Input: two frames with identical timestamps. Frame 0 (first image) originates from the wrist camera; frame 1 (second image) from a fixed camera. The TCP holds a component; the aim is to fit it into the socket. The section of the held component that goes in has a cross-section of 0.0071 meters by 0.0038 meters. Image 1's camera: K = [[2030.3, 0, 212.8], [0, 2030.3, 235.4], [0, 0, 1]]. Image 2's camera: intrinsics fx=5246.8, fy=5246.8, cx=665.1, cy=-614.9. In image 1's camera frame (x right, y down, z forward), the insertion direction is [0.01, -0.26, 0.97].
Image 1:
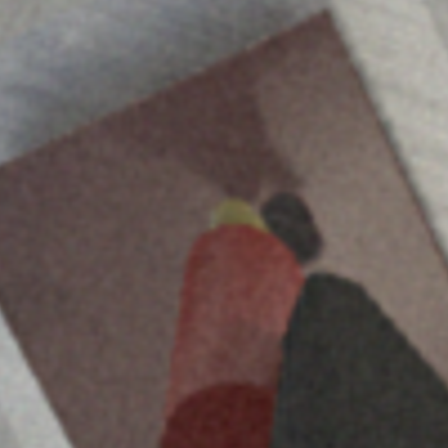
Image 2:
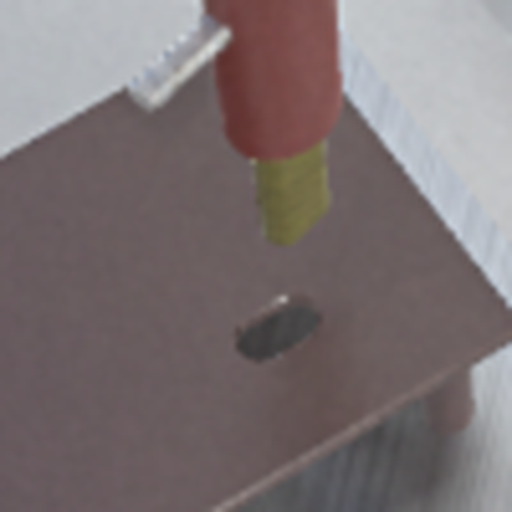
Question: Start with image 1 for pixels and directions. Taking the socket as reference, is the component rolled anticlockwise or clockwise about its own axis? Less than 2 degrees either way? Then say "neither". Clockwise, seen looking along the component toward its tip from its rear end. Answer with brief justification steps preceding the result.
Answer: Across its tip, its midline runs from [228, 243] to [260, 217]
Matched to the socket, that would run from [225, 239] to [262, 222]
So it's rolled about 14° anticlockwise
=> anticlockwise
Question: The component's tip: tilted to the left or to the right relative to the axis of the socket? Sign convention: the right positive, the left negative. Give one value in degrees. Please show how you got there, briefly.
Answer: Tip at [244, 230]
50 mm back along its center line: [250, 414]
If it were straight, that would be at [249, 414]
The difference has a component of 0.5 px to the right
At about 14.52 px/mm, that's 0.5 / 14.52 = 0.0 mm
Its rear end leans asin(0.0 / 50) = 0° that way
=> 0
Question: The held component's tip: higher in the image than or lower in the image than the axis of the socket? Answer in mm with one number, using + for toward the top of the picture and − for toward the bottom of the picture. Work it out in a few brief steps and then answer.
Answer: Tip at [244, 230], socket at [291, 231]
Gap along the axis ≈ 10.3 mm
Pushed straight in, it lands at [243, 204]
Its miss has a component of 26.9 px toward the top of the picture
Scale that way ≈ 9.91 px/mm
Offset = 26.9 / 9.91 = 2.7 mm
=> 2.7
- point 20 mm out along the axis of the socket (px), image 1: [298, 288]
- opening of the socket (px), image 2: [278, 327]
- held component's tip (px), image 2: [295, 216]
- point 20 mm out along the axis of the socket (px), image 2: [263, 209]
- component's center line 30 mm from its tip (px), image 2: [273, 28]
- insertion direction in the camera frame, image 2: [0.01, 0.65, 0.76]
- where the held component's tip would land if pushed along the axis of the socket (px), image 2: [302, 277]
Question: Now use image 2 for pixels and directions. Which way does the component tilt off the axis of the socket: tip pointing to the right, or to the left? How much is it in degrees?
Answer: 0 degrees
